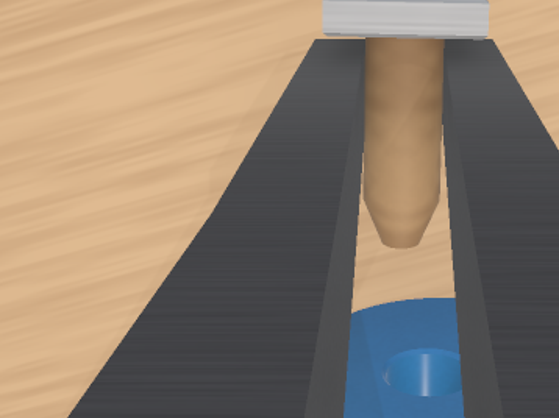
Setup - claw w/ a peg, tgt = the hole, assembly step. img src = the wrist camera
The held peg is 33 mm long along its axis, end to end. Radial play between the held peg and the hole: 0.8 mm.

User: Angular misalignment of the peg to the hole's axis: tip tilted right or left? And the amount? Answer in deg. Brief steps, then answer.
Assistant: Tip at [400, 241]
30 mm back along its center line: [405, 8]
If it were straight, that would be at [400, 9]
The difference has a component of 5.1 px right
At about 8.25 px/mm, that's 5.1 / 8.25 = 0.6 mm
Its rear end leans asin(0.6 / 30) = 1° that way, so its tip points left
Answer: Left, 1°

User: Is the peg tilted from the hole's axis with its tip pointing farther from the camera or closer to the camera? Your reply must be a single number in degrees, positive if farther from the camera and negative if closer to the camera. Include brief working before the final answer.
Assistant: Tip at [400, 241]
30 mm back along its center line: [405, 8]
If it were straight, that would be at [400, 9]
The difference has a component of 0.6 px farther from the camera
At about 1.41 px/mm, that's 0.6 / 1.41 = 0.4 mm
Its rear end leans asin(0.4 / 30) = 1° that way, so its tip points closer to the camera
Answer: -1

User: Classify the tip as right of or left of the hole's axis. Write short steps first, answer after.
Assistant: Tip at [400, 241], hole at [428, 371]
Gap along the axis ≈ 18.2 mm
Pushed straight in, it lands at [400, 371]
Its miss has a component of 28.0 px left
Scale that way ≈ 7.63 px/mm
Offset = 28.0 / 7.63 = 3.7 mm
Answer: Left
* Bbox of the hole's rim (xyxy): [386, 350, 471, 394]
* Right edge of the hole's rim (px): [471, 371]
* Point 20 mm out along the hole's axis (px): [429, 228]
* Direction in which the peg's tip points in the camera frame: [-0.02, 0.98, 0.20]
